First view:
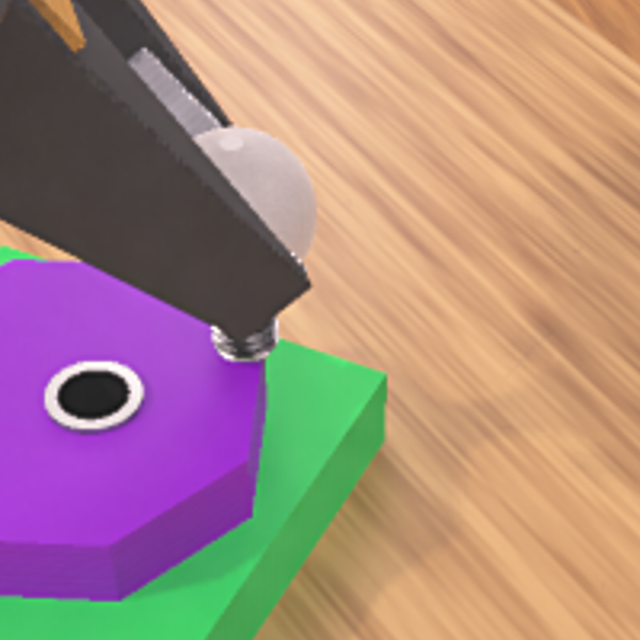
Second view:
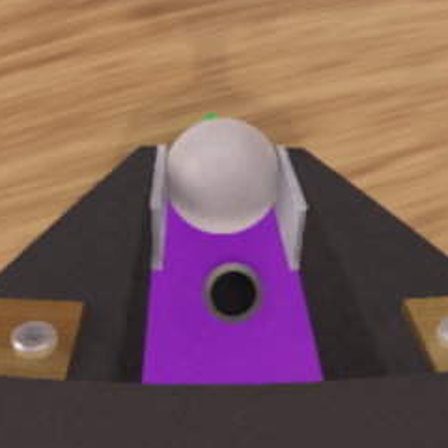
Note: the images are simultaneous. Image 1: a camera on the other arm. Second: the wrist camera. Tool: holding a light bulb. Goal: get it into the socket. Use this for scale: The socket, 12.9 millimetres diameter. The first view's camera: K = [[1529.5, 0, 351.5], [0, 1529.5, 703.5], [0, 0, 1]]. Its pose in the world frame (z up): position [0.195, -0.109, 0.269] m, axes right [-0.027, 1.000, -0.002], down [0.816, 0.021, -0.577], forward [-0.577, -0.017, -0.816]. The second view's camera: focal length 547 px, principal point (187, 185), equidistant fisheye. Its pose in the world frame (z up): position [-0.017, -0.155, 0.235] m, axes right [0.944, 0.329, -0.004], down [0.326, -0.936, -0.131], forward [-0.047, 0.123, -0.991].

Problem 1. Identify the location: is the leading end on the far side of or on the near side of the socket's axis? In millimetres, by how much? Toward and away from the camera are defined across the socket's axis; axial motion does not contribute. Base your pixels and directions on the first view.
8.9 mm to the far side
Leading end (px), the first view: (246, 342)
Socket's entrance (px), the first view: (93, 394)
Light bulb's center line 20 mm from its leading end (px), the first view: (239, 250)
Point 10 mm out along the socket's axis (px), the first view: (85, 350)
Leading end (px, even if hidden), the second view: (216, 190)
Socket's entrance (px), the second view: (233, 293)
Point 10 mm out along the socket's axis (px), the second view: (236, 295)
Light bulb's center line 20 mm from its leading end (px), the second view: (220, 180)
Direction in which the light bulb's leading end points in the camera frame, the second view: [0.00, 0.13, 0.99]
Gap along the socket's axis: 0.1 mm
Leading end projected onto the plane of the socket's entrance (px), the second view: (216, 190)
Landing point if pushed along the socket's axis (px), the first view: (246, 342)
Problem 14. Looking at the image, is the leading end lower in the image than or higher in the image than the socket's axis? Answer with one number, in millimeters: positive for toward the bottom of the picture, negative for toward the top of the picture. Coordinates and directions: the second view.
-28.9
